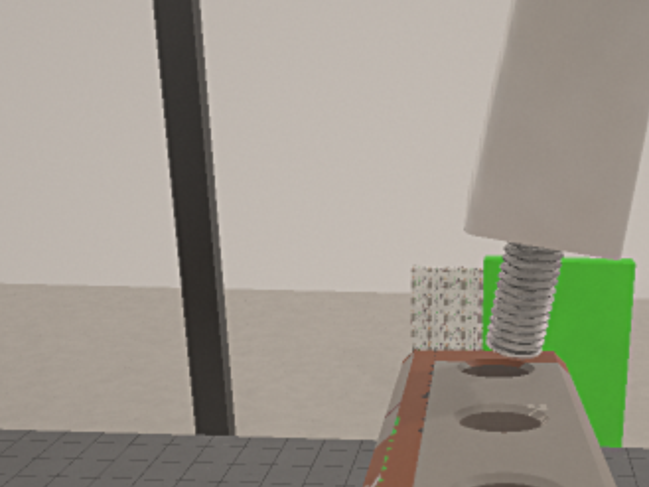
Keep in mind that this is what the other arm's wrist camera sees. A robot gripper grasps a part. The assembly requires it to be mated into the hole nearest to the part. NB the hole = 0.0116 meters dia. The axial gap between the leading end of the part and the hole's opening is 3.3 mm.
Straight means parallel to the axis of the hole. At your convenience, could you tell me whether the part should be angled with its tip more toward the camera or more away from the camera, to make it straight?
Toward
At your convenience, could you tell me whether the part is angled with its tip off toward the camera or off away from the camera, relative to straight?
Away
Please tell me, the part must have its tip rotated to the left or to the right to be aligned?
To the right.
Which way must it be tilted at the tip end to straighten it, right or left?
right
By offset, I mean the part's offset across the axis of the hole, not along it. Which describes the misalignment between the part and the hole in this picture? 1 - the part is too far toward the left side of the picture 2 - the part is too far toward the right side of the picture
2
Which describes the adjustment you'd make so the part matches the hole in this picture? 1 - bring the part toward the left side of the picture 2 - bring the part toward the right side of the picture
1
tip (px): (513, 347)
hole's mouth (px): (495, 367)
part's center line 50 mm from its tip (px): (578, 42)
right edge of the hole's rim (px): (529, 368)
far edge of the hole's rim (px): (496, 359)
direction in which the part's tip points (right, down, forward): [-0.17, 0.88, 0.45]
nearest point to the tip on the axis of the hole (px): (496, 348)
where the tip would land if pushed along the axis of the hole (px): (512, 365)
